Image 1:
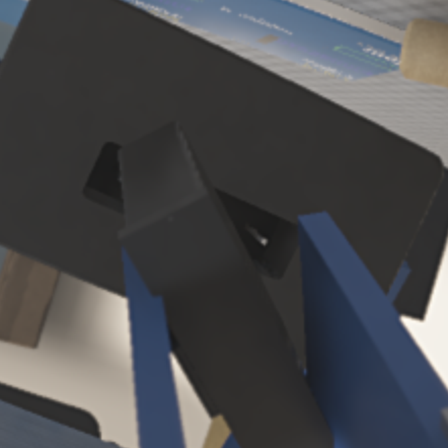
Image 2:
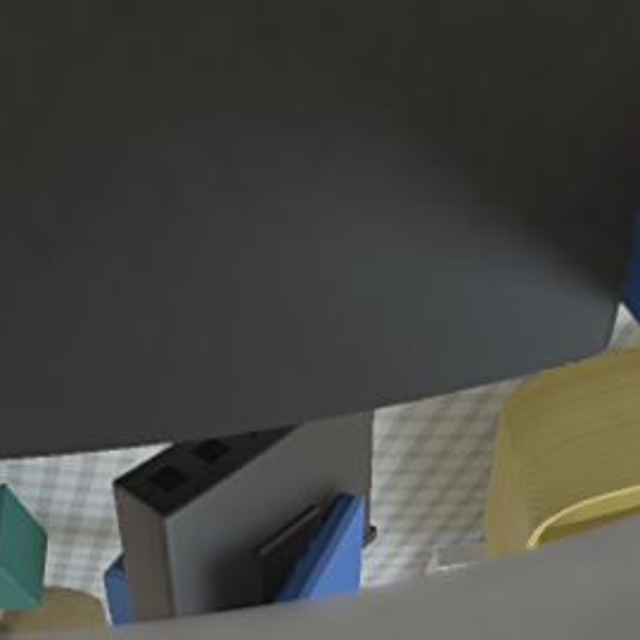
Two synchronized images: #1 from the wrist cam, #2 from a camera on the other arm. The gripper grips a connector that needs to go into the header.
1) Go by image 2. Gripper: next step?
Tilt the connector's tail end 10 deg away from the viewer, pivoting on its leading end. Roll it 36 deg anticlockwise, as seen from its tail end. Move the connector 2 mm to the left and 1 mm away from the viewer. Then guide it straight in.

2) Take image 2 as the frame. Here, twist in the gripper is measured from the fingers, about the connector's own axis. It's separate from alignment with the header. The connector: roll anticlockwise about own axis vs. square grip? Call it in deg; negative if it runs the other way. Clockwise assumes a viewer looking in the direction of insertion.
20

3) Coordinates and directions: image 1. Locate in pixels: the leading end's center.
[205, 242]

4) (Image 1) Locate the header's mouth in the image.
[196, 213]

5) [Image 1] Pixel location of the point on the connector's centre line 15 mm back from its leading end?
[221, 294]

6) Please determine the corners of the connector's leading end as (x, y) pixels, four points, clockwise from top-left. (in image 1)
[115, 150], [176, 117], [285, 325], [229, 352]

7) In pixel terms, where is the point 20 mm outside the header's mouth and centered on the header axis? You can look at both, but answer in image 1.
[227, 246]

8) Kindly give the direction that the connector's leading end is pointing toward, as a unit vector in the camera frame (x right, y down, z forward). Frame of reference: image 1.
[0.03, -0.25, 0.97]

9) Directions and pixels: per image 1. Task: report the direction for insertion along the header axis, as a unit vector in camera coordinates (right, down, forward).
[-0.04, -0.10, 0.99]

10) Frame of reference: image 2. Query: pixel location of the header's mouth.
[232, 315]

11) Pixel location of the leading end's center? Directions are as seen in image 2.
[252, 423]

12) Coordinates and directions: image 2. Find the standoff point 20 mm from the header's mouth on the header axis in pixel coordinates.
[236, 441]

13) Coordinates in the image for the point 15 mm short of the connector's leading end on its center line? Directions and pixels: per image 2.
[256, 517]

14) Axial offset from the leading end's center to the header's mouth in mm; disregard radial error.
16 mm

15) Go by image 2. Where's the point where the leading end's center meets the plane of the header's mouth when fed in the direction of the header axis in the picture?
[249, 321]

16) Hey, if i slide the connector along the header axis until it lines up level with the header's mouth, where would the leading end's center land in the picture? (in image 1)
[183, 216]

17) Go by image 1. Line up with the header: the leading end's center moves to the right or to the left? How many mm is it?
2 mm right

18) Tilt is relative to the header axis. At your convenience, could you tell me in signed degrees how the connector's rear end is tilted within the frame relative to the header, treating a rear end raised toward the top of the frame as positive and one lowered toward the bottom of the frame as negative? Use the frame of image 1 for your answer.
-9°

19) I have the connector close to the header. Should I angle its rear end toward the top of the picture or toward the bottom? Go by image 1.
Top
